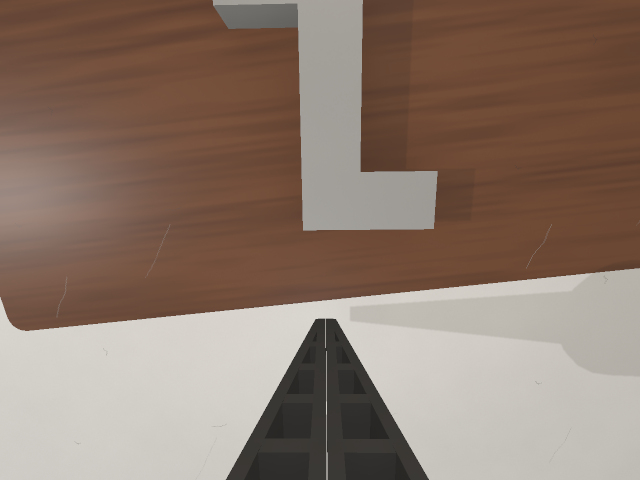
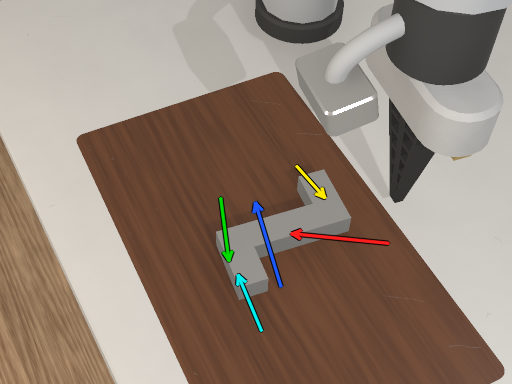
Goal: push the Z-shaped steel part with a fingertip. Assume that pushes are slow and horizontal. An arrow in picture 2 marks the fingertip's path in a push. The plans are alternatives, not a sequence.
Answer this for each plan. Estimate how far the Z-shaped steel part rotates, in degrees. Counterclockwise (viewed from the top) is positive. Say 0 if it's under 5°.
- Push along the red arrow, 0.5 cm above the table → 17
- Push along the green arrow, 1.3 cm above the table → 22
